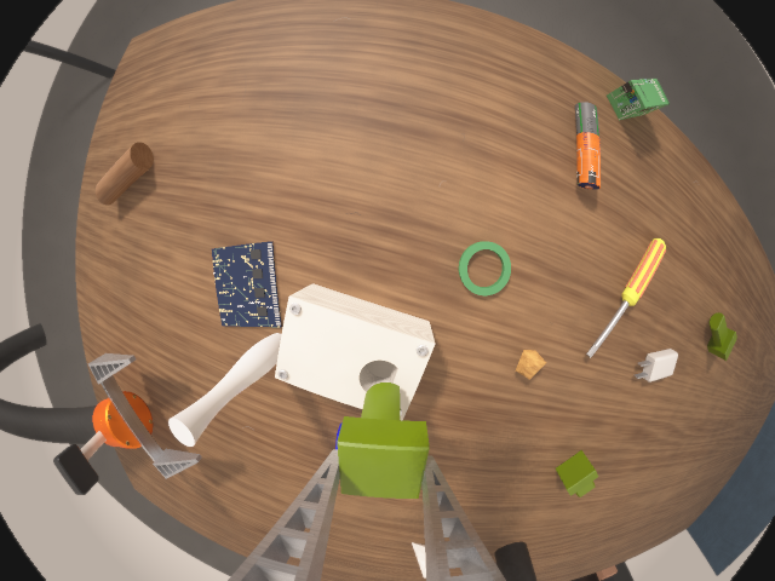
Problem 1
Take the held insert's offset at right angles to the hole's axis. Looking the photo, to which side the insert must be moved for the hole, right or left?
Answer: Left
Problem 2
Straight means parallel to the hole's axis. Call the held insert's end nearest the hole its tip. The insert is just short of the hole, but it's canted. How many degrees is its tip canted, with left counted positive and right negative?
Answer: +2°
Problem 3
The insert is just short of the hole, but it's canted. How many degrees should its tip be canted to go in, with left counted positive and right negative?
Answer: -2°
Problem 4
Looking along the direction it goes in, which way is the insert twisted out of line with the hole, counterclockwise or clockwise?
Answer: It's twisted 14° counterclockwise out of line.
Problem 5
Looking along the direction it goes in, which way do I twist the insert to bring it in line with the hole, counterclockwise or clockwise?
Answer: Twist it 14° clockwise.
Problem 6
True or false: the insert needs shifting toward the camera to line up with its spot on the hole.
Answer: True
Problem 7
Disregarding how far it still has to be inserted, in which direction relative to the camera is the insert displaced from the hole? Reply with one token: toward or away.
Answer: away
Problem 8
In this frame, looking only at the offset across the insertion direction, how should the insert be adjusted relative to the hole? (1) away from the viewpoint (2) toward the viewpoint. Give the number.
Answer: 2
